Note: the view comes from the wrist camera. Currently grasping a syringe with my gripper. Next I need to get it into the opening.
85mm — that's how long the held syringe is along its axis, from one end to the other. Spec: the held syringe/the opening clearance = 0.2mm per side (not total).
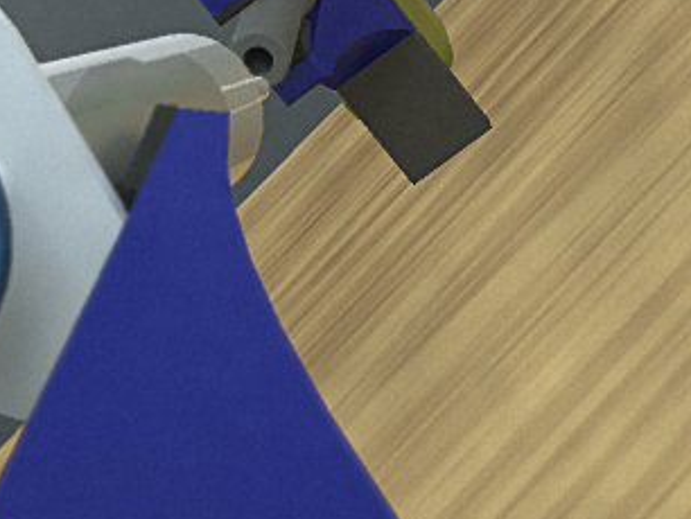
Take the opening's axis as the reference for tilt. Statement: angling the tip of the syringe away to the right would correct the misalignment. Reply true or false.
false
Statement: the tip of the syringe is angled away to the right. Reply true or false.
true
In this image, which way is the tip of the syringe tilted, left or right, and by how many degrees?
Right, 17 degrees
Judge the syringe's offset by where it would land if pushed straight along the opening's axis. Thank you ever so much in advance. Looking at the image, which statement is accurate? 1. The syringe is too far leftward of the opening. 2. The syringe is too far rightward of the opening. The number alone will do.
2
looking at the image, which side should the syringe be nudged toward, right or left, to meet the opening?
left
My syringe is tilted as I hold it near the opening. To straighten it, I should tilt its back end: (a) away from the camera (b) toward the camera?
a
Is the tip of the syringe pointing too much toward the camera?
No
